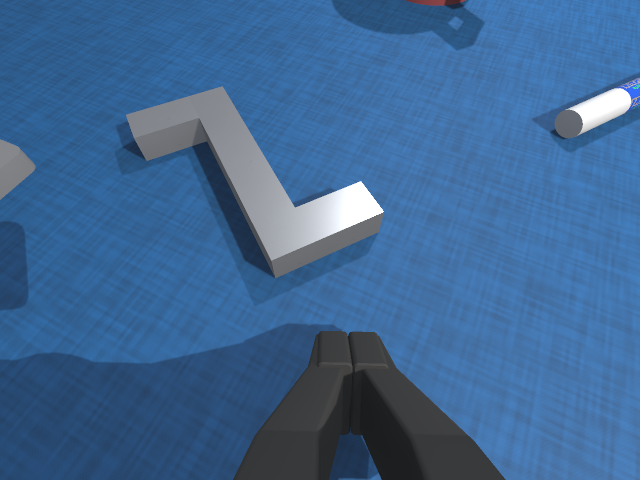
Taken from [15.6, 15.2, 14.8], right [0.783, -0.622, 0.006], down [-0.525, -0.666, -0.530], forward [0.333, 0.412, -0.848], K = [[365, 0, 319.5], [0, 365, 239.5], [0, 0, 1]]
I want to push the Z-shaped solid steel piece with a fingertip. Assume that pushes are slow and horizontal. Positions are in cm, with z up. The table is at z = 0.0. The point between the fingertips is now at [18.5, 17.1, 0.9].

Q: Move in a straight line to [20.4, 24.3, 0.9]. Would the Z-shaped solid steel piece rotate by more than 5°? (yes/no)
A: no

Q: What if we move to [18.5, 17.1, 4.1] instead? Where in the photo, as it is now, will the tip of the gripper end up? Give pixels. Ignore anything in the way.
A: [354, 335]

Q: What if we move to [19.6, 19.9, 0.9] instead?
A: [322, 289]

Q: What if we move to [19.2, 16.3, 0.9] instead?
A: [375, 367]

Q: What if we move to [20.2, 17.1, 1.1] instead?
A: [381, 332]
